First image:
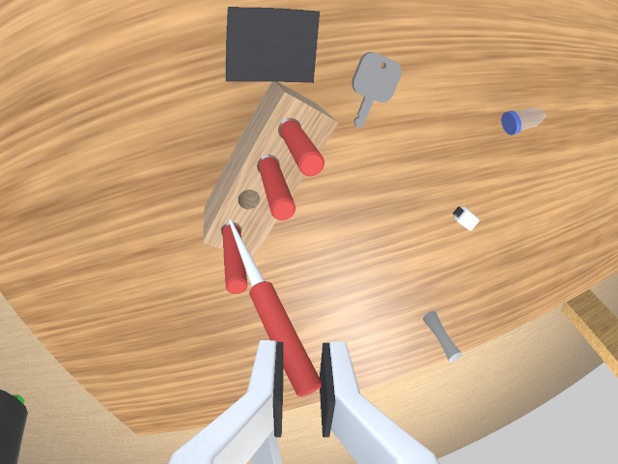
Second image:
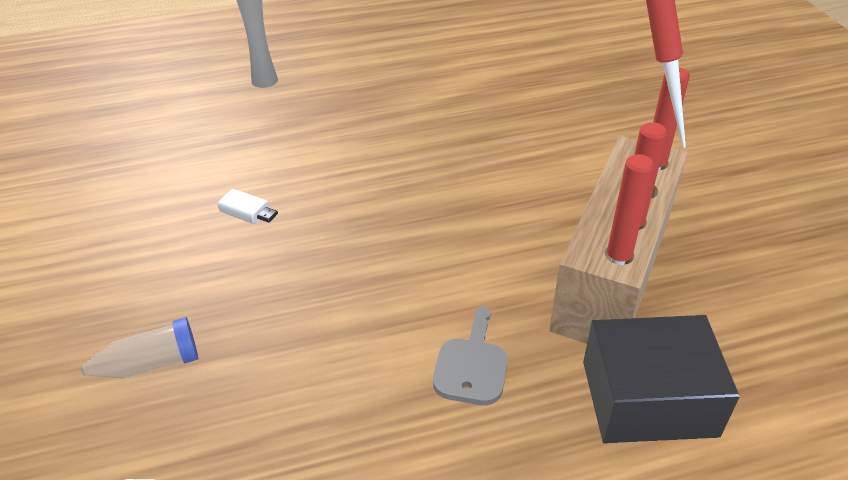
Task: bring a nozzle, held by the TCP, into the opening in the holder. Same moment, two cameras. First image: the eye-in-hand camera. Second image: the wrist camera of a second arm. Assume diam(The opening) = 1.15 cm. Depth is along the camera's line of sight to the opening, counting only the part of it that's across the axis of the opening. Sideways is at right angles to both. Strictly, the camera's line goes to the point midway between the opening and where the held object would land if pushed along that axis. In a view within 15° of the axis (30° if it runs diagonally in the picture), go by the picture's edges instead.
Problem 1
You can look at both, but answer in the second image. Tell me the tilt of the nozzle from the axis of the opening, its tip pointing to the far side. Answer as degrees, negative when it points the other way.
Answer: -10.5
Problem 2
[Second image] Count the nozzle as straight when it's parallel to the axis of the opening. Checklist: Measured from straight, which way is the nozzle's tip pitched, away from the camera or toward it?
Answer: The tip is pitched 10.5° toward the camera.
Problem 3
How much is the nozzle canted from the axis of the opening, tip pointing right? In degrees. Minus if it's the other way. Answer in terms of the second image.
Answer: +21.3
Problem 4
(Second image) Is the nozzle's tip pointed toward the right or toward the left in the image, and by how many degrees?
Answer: Toward the right, 21.3°
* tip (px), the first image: [229, 220]
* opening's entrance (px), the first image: [248, 199]
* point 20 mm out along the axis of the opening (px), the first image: [252, 219]
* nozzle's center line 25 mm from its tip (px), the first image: [249, 263]
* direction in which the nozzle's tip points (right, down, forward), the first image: [-0.44, -0.74, 0.51]
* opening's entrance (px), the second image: [644, 190]
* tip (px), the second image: [684, 147]
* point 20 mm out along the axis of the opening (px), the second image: [653, 152]
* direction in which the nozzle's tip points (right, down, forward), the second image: [0.29, 0.86, 0.42]
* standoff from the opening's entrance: 24.3 mm
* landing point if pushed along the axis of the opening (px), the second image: [671, 193]
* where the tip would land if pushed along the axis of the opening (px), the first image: [228, 195]
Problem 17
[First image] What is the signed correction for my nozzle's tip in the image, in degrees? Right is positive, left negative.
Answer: 13.7°
